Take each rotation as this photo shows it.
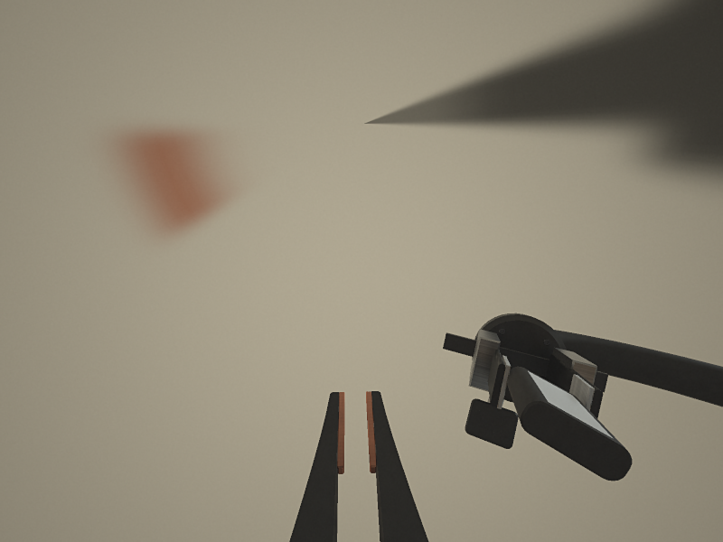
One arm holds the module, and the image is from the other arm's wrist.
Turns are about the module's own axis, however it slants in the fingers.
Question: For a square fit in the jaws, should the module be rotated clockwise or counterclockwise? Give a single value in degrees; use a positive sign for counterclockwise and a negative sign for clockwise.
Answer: 15
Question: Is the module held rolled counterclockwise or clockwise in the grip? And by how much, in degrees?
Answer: Clockwise, 15°
